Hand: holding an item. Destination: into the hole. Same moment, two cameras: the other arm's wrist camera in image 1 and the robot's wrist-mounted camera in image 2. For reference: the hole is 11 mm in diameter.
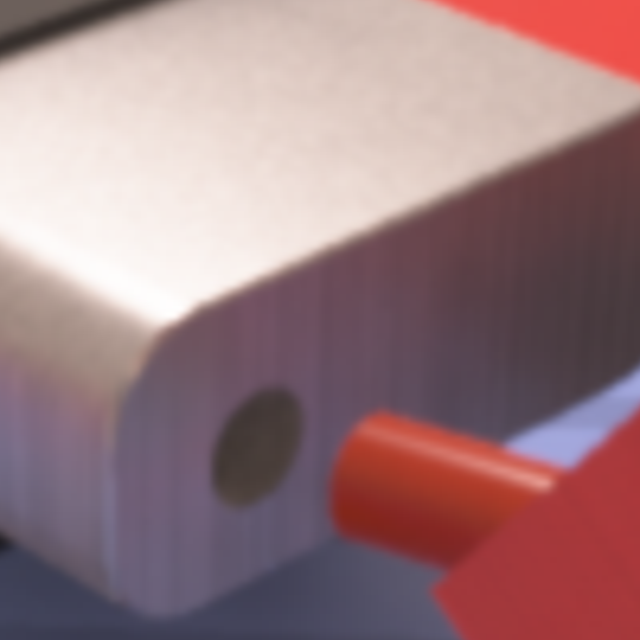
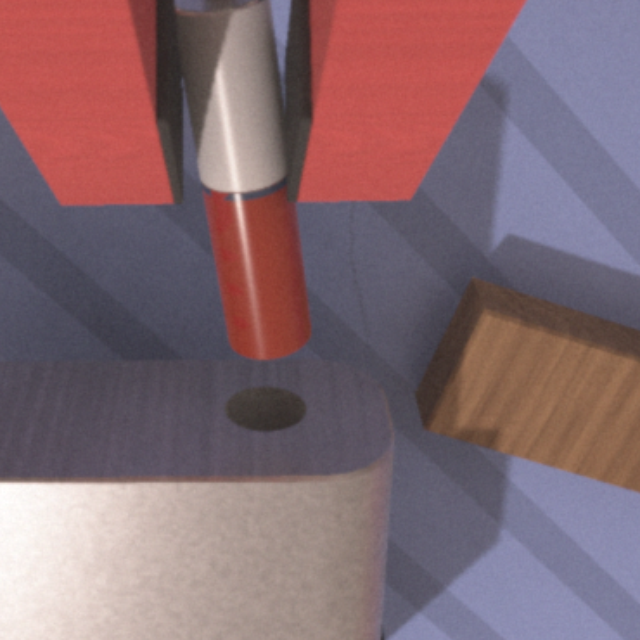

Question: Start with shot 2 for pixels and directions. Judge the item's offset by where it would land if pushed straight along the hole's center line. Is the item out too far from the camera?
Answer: No
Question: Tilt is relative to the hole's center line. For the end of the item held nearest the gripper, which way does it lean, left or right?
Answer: left
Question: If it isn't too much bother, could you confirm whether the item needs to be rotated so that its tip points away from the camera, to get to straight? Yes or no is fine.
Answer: No
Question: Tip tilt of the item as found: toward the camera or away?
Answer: As found, the tip is tilted 6° away from the camera.
